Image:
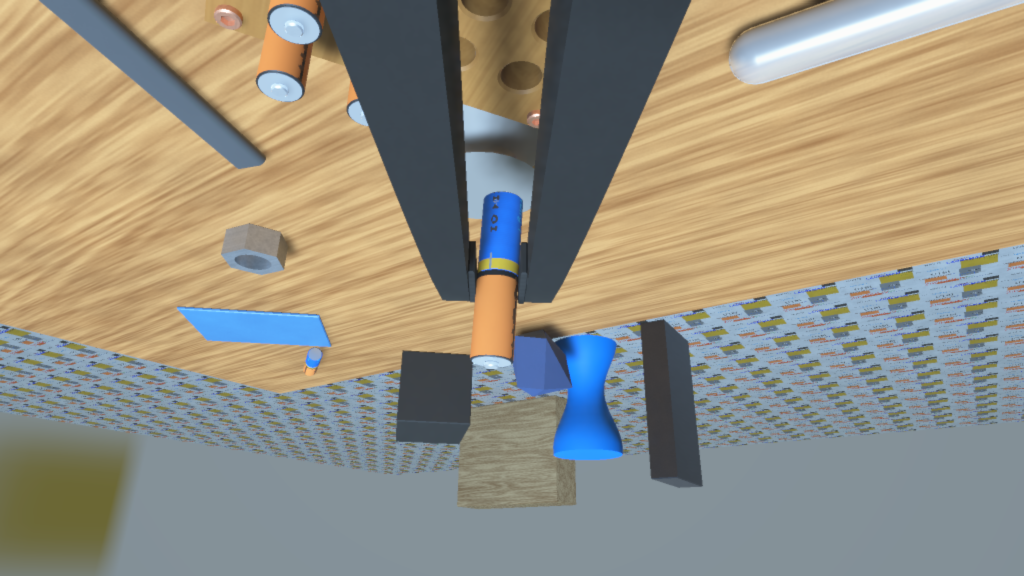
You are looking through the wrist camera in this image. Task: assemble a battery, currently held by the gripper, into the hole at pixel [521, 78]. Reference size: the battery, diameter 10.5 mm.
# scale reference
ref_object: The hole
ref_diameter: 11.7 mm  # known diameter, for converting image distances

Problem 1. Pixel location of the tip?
[503, 200]

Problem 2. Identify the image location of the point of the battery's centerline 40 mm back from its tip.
[492, 346]

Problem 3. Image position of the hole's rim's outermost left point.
[500, 77]

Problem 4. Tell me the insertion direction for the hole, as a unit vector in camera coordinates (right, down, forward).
[0.01, -0.92, 0.40]

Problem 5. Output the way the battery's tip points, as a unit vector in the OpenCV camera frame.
[0.06, -0.93, 0.36]

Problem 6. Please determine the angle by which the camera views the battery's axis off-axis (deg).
61.3°

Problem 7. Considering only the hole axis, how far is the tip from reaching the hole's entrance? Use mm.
35.8 mm

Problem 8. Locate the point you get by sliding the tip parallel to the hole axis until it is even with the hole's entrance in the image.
[505, 92]

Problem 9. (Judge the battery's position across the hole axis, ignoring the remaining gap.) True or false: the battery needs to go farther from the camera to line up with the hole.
False

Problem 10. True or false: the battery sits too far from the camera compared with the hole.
True

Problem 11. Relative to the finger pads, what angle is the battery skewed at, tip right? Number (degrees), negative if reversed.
2.6

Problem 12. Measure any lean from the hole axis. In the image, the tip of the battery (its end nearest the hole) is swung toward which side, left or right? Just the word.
right

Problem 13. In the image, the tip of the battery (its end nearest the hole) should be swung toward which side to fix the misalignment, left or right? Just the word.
left

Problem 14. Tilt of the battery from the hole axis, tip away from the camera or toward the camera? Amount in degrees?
toward, 2.2°

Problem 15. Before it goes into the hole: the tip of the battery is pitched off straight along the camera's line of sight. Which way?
Toward the lens
